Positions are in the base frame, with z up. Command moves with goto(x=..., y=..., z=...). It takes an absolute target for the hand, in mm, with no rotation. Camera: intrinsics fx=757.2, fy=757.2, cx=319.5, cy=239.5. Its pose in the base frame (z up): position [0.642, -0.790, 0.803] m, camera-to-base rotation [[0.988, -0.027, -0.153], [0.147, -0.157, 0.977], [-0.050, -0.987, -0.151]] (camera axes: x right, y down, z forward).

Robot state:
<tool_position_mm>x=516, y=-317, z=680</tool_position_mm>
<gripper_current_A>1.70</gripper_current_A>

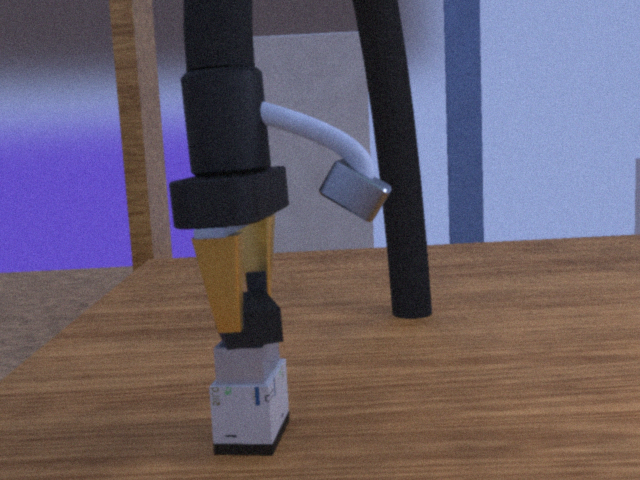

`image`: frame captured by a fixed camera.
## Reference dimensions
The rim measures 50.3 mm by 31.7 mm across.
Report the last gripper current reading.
1.70 A
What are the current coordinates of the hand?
x=516, y=-317, z=680
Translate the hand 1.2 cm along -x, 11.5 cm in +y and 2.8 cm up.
goto(x=504, y=-202, z=708)
